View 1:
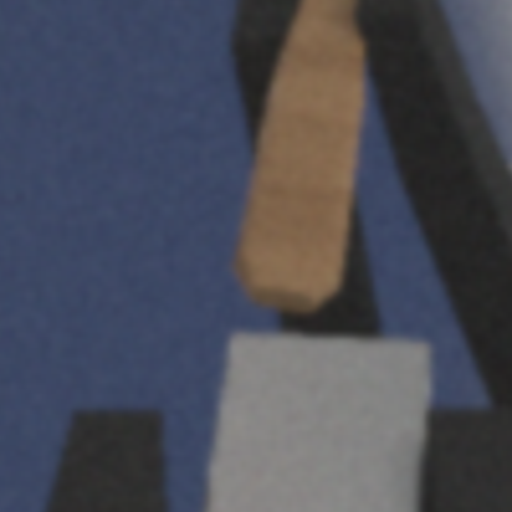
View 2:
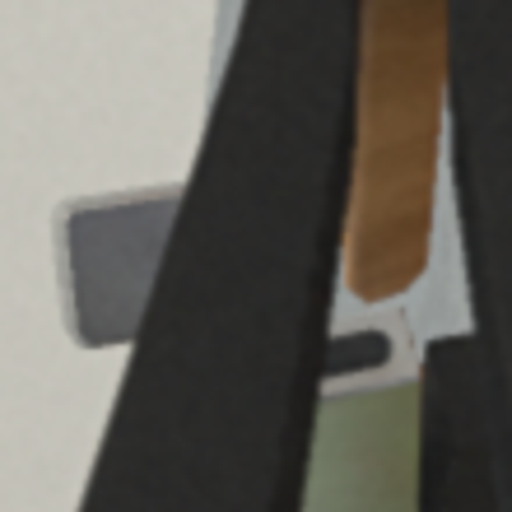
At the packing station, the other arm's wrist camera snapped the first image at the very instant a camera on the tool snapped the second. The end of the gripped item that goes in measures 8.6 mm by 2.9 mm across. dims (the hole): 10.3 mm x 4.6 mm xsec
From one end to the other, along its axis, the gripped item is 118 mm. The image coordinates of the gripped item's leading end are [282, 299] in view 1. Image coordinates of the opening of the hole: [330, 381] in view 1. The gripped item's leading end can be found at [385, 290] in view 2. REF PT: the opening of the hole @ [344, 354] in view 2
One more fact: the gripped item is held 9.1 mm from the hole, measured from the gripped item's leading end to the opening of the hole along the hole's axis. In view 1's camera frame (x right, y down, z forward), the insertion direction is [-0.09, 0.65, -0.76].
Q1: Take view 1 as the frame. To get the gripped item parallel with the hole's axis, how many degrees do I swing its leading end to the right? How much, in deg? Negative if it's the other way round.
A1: 1
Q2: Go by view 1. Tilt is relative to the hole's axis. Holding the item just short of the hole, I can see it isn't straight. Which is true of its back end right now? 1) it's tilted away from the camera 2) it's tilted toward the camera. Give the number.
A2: 1
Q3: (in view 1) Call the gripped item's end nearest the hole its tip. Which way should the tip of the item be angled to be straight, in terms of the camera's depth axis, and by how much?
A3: Away from the camera, 6°
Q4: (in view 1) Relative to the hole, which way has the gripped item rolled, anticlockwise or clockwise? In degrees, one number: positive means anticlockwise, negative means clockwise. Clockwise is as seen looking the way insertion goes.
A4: 7
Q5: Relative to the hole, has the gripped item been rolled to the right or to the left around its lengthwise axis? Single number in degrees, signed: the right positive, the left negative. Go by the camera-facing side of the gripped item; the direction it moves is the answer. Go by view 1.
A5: 7
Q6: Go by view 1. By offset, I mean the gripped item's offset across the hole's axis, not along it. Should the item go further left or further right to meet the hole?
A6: right
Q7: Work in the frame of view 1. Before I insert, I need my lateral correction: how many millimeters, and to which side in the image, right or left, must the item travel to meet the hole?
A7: 4 mm, right
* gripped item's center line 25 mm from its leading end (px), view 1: [307, 153]
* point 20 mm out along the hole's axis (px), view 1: [346, 226]
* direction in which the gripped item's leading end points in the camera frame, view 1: [-0.10, 0.56, -0.82]
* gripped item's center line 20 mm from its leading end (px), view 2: [391, 184]
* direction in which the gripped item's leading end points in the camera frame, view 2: [-0.04, 0.66, 0.75]
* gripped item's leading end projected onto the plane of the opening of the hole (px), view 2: [384, 341]
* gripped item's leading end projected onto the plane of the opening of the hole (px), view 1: [272, 373]
